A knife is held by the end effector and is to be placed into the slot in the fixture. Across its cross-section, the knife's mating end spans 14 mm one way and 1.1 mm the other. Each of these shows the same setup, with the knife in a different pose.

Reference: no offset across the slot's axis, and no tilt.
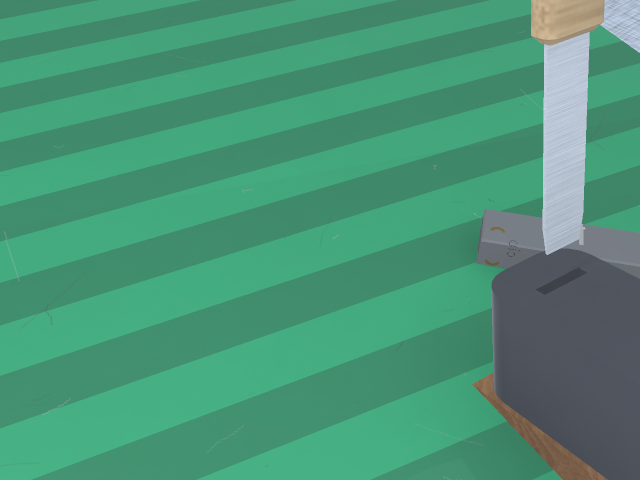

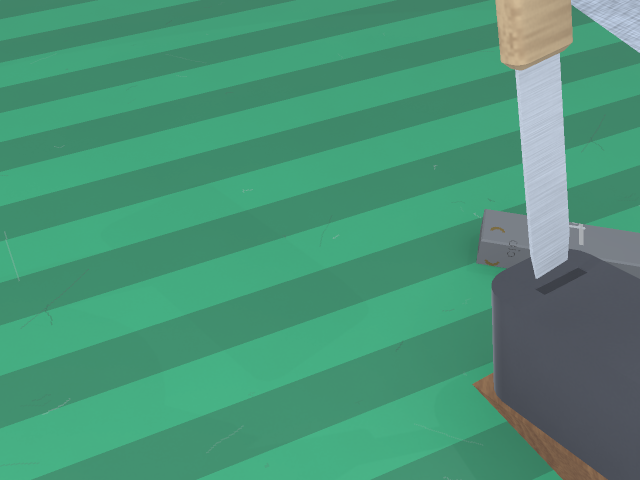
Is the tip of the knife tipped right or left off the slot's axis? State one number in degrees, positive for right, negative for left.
+3.9

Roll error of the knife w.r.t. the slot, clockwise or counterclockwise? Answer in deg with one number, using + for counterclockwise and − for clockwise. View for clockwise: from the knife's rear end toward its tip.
+3.3

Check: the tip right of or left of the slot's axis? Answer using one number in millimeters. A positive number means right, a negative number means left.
-2.7

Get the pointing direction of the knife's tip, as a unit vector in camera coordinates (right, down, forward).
[0.19, 0.86, 0.48]

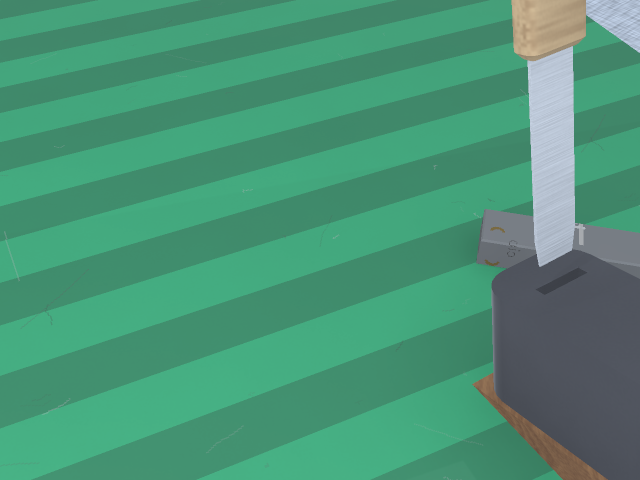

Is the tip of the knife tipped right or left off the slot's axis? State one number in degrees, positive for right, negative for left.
+2.0

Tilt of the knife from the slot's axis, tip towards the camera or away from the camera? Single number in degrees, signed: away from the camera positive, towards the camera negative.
-0.1

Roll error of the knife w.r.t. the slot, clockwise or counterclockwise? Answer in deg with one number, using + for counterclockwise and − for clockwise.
0.0

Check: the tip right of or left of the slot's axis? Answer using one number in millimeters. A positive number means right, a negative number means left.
-1.8

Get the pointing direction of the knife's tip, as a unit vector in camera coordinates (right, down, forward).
[0.15, 0.86, 0.49]

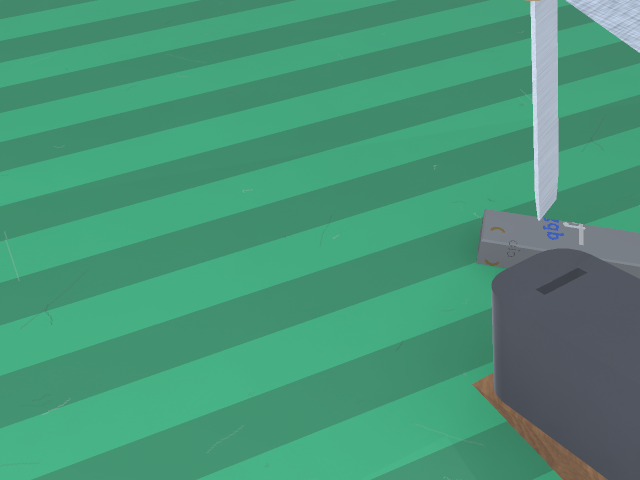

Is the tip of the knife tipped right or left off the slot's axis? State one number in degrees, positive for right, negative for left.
+1.3

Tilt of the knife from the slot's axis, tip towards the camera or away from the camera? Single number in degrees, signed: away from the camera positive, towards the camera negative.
+1.2

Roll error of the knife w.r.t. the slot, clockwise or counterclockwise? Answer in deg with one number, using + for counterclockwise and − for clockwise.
+23.9

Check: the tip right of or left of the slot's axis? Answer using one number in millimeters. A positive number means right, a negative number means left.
-4.1

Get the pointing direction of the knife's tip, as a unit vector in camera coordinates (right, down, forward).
[0.15, 0.85, 0.51]

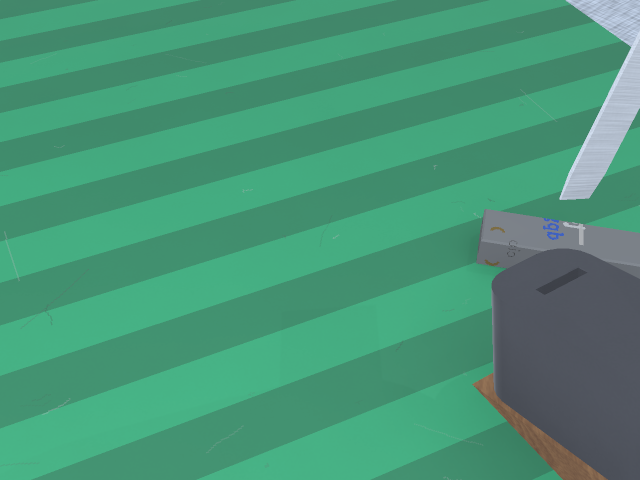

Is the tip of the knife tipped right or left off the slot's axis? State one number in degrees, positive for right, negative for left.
-23.0

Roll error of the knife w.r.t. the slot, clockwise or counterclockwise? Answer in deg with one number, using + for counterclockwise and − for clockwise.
-0.7

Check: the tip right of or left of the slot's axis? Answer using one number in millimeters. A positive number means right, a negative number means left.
+2.7

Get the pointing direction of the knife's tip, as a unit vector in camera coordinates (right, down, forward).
[-0.28, 0.82, 0.50]

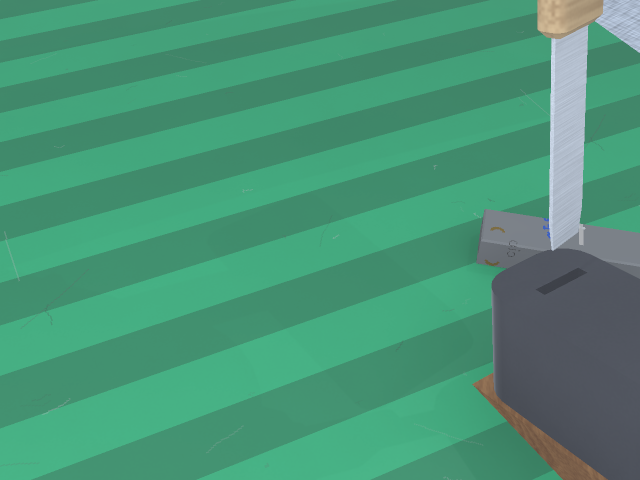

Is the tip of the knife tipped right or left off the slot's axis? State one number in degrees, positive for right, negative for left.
0.0

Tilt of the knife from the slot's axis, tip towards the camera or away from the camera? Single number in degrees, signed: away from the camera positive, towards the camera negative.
0.0

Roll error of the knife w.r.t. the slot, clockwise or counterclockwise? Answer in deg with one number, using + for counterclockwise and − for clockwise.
+11.1

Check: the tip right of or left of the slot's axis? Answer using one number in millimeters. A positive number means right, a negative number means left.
+0.6

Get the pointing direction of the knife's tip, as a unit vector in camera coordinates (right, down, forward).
[0.12, 0.86, 0.50]

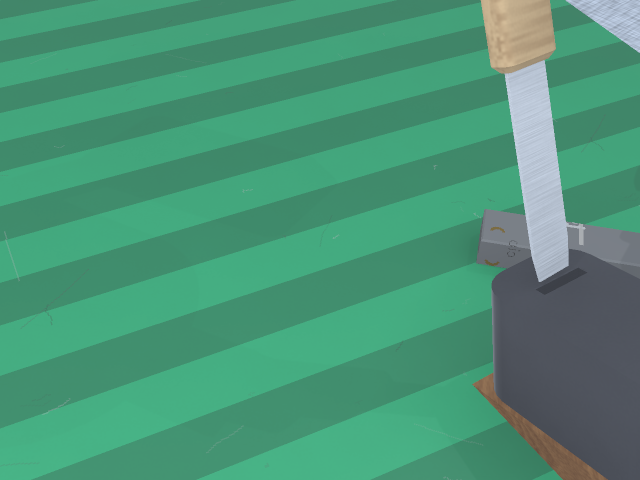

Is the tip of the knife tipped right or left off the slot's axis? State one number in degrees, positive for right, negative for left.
+7.9

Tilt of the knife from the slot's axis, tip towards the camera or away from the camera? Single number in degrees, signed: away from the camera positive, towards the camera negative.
-8.4

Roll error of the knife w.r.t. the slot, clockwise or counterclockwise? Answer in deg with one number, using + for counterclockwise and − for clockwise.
+5.5

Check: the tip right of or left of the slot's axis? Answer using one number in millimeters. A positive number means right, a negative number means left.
-2.2

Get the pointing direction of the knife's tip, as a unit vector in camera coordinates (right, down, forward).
[0.22, 0.92, 0.33]

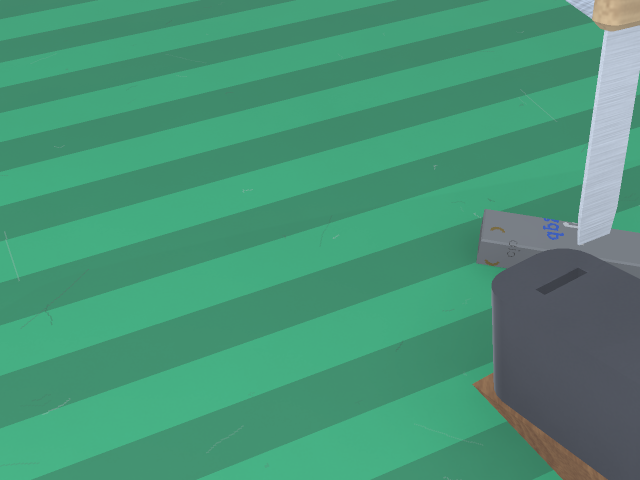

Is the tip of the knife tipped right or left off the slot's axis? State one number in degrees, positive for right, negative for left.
-5.3

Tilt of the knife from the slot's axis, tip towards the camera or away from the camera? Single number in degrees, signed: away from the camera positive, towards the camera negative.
-2.6

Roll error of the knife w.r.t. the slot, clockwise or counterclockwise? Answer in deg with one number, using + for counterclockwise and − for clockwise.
0.0

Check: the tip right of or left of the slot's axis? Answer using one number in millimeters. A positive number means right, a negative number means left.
+8.1

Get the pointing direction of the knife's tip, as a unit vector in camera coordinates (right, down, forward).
[0.02, 0.87, 0.49]
